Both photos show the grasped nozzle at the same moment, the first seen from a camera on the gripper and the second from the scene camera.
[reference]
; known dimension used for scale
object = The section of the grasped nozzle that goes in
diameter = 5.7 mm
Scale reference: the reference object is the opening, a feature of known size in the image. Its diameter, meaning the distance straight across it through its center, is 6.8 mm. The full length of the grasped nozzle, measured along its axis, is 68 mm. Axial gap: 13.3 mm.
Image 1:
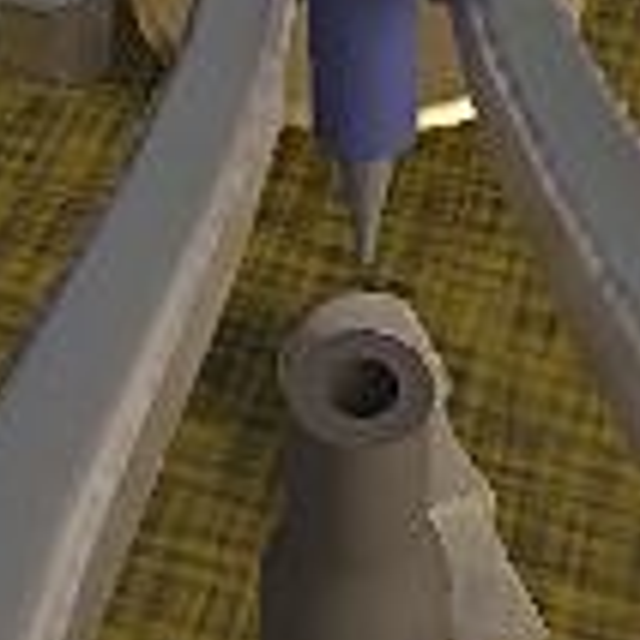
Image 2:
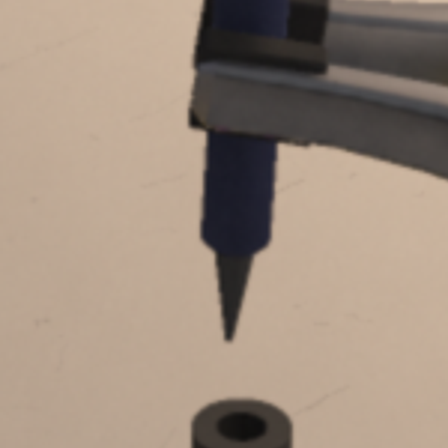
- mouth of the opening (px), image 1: (360, 387)
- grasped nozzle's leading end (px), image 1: (364, 260)
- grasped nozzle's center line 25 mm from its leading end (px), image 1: (364, 40)
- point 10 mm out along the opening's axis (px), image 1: (363, 305)
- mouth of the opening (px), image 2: (241, 426)
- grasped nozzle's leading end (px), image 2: (228, 340)
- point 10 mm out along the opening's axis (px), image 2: (243, 362)
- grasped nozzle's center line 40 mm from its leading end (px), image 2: (246, 74)
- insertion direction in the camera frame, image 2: [-0.02, 0.85, 0.53]
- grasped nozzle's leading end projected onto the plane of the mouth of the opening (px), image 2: (226, 425)
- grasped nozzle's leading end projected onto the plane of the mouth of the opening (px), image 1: (361, 369)
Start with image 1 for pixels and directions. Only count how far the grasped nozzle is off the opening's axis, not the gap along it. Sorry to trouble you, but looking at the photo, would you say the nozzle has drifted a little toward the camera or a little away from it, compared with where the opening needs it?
away
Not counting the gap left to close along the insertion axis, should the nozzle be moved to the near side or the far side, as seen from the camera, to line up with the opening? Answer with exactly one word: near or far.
near
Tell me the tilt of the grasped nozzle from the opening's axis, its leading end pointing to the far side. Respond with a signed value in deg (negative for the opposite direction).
2
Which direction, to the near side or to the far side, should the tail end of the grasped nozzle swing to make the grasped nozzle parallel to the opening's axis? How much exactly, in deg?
far side, 2 degrees
